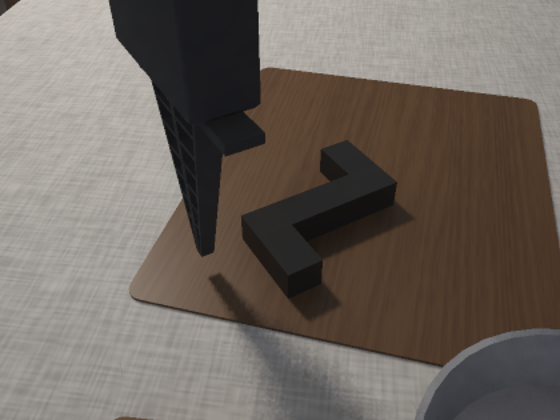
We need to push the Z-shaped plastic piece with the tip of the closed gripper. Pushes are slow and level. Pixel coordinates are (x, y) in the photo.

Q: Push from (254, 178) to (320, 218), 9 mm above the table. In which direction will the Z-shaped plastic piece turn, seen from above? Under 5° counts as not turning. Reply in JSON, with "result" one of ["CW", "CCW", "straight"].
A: {"result": "CCW"}
